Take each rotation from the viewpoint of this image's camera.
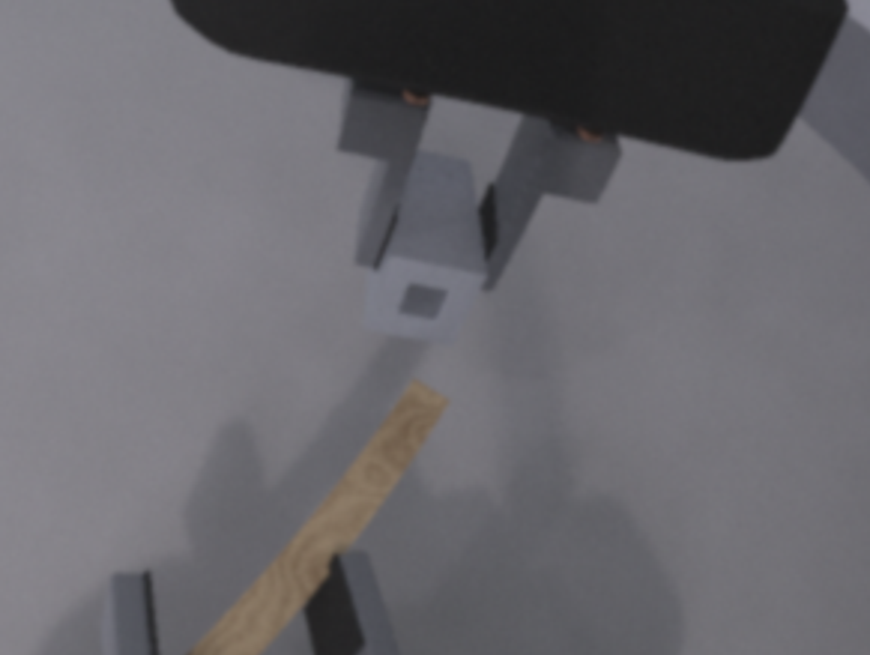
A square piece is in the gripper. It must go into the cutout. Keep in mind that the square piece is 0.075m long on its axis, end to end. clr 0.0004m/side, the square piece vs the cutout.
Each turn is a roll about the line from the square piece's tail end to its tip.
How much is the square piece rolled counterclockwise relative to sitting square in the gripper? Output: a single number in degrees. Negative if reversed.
+10

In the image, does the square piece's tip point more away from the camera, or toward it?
Away

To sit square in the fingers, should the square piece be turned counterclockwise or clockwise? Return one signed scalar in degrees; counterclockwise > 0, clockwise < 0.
-10
